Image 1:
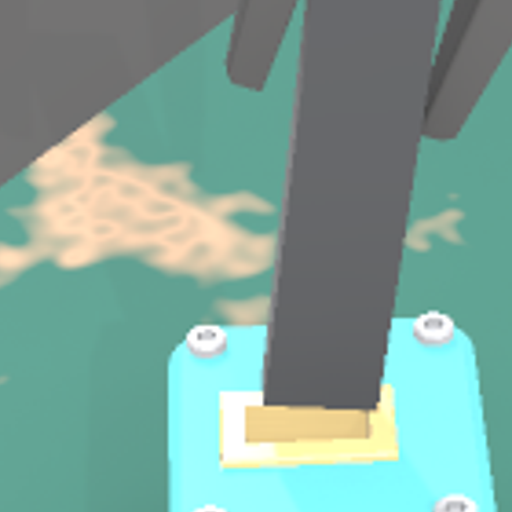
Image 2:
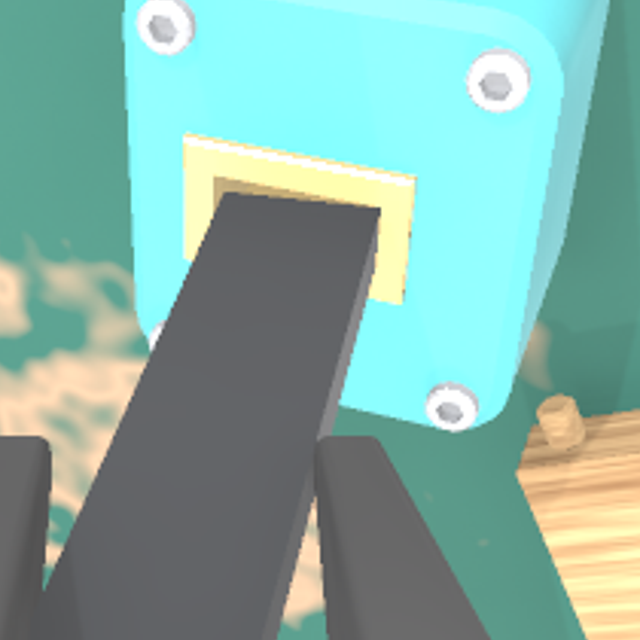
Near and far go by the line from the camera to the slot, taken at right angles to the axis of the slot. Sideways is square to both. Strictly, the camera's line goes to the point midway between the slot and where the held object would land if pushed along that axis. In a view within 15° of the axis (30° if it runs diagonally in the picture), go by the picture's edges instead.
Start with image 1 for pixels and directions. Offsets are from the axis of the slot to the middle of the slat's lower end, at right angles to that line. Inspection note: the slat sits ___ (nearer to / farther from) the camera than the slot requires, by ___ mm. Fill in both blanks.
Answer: Farther from, 1.9 mm
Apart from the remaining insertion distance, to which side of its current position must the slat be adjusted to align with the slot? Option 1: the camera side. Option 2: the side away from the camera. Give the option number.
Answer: 1
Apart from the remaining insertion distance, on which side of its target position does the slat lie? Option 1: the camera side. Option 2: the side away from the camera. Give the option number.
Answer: 2
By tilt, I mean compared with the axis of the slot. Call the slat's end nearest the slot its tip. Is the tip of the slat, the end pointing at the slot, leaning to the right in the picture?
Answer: No
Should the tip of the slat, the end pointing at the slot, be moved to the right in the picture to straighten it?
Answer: Yes
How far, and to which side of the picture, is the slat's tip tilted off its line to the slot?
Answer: 8° to the left
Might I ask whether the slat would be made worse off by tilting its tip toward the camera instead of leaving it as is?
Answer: Yes
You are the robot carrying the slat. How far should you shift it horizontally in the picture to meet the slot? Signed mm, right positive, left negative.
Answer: -1.7 mm
